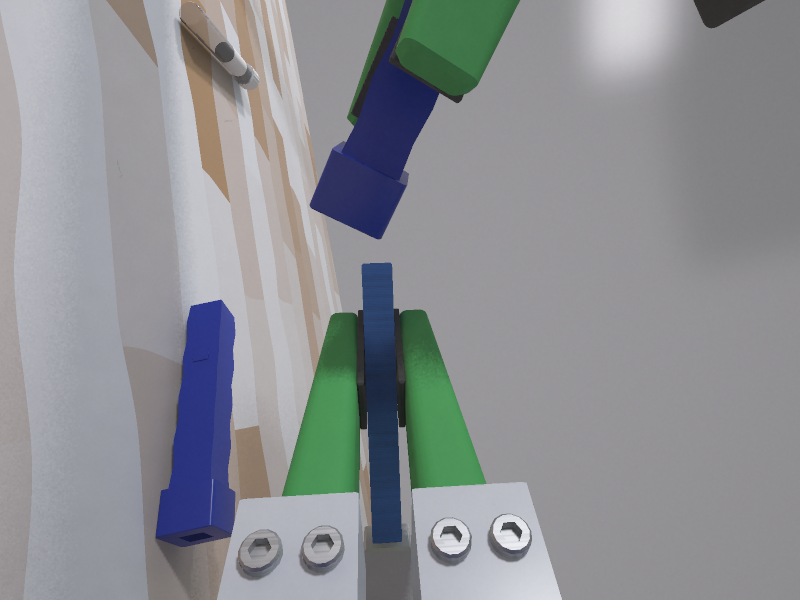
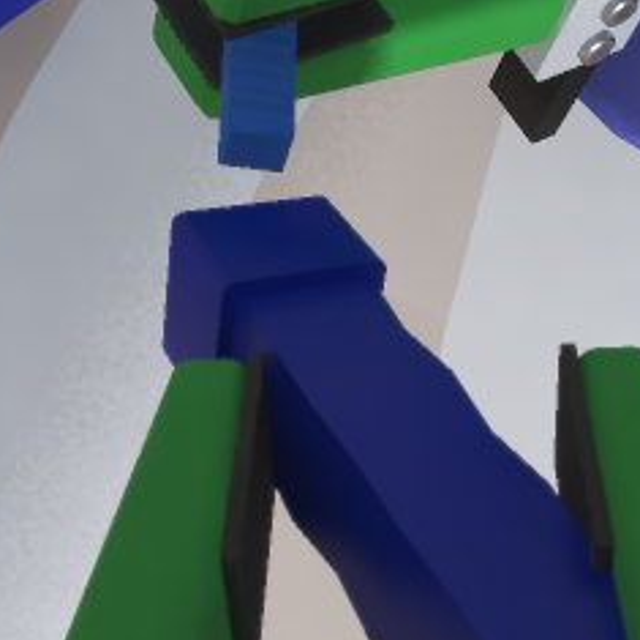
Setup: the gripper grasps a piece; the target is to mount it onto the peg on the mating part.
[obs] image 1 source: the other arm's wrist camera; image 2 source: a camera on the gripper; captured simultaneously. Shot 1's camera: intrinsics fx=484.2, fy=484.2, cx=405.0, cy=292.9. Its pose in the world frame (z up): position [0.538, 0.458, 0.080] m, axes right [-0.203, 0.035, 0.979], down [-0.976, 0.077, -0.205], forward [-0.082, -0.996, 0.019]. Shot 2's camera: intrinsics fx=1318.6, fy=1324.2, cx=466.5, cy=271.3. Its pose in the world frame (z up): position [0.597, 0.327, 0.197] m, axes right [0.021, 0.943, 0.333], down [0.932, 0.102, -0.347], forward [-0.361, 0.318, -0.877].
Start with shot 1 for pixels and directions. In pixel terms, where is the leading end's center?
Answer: (349, 215)

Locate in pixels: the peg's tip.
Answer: (376, 263)

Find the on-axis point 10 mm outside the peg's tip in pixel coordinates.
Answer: (375, 218)

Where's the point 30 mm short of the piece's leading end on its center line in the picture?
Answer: (408, 83)

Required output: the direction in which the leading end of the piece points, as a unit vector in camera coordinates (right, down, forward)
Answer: [-0.43, 0.82, 0.36]

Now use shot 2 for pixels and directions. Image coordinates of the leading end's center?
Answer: (244, 273)

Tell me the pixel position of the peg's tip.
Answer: (255, 152)

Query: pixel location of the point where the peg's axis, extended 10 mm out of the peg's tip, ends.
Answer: (253, 236)

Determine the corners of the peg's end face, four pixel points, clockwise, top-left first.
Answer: (231, 131), (290, 139), (279, 172), (222, 165)

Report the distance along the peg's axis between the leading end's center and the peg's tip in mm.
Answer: 11.0 mm

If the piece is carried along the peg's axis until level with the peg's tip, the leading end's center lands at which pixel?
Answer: (247, 183)

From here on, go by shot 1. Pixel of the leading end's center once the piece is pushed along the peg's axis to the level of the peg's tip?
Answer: (351, 263)

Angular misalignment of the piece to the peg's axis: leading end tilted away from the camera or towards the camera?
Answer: away

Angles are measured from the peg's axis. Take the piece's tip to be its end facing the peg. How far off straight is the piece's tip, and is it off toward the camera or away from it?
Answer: 23°, away from the camera

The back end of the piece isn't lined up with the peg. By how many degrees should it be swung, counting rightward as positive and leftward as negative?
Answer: -26°

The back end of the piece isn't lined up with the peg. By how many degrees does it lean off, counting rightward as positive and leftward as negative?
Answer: +26°

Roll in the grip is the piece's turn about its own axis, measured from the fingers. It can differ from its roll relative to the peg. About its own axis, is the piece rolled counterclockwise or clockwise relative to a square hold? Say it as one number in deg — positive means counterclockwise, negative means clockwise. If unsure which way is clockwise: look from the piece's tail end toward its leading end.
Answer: -12

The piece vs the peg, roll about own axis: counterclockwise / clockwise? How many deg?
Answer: clockwise, 1 degree

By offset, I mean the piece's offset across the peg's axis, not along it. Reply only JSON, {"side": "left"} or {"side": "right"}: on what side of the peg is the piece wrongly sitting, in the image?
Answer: {"side": "left"}

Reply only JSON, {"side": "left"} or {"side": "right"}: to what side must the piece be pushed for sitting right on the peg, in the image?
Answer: {"side": "right"}

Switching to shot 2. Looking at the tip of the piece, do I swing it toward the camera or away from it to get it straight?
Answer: Toward
